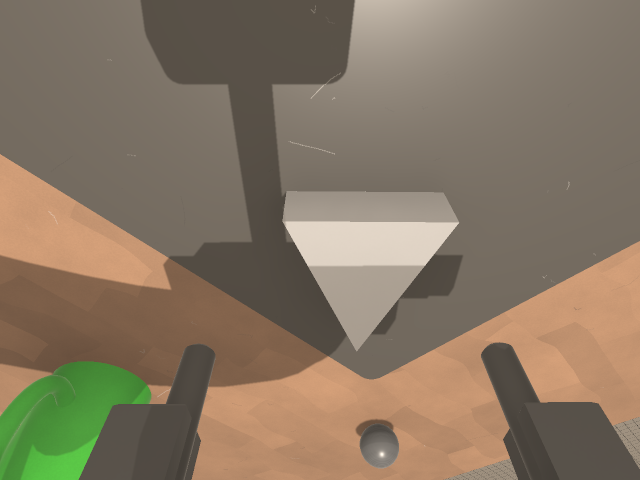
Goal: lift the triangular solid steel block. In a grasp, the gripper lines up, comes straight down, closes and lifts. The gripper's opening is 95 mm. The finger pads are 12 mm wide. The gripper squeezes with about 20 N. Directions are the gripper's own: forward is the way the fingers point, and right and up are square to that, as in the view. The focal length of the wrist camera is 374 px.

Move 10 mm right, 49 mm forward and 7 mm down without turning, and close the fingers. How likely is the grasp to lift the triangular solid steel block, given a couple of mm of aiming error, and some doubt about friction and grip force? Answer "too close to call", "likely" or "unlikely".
too close to call
